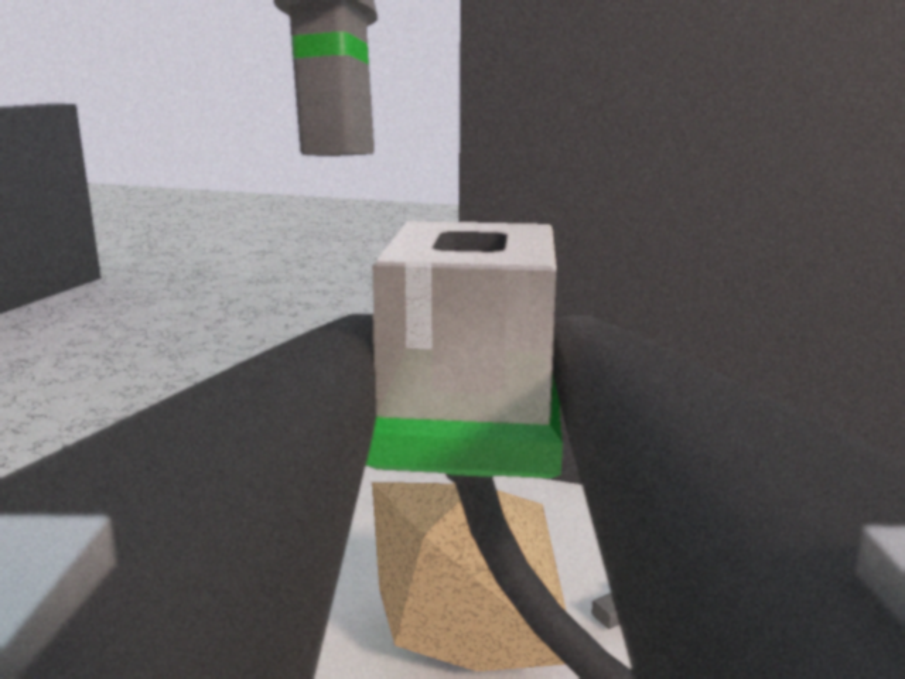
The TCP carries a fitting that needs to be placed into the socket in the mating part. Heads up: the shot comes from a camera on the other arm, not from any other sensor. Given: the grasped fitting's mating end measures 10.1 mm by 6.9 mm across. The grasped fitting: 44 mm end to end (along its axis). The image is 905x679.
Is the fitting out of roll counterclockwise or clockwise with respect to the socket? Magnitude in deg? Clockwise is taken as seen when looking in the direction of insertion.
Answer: 5° clockwise

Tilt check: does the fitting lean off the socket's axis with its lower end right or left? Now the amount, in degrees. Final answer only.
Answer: 2° right

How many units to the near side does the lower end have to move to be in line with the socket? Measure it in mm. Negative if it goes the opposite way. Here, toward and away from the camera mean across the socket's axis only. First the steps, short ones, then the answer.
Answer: Lower end at (338, 155), socket at (471, 241)
Gap along the axis ≈ 8.7 mm
Pushed straight in, it lands at (341, 226)
Its miss has a component of 15.9 px to the far side
Scale that way ≈ 1.72 px/mm
Offset = 15.9 / 1.72 = 9.2 mm
Answer: 9.2

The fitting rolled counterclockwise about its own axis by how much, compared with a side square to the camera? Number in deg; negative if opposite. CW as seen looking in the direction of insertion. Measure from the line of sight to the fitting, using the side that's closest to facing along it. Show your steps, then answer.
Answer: Across its lower end, its midline runs from (313, 156) to (364, 153)
Square to the camera, that would run from (311, 156) to (365, 153)
So it's rolled about 18° clockwise
Answer: -18

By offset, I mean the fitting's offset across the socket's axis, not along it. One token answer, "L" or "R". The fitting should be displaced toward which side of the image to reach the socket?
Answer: R

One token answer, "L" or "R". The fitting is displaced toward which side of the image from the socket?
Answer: L

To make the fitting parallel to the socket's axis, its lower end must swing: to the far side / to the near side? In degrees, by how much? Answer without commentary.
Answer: 9° to the far side

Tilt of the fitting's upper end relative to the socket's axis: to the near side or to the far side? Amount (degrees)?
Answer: 9° to the far side
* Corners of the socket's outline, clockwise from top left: (440, 230), (509, 231), (505, 253), (429, 251)
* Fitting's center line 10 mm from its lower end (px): (332, 68)
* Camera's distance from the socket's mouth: 9.2 cm
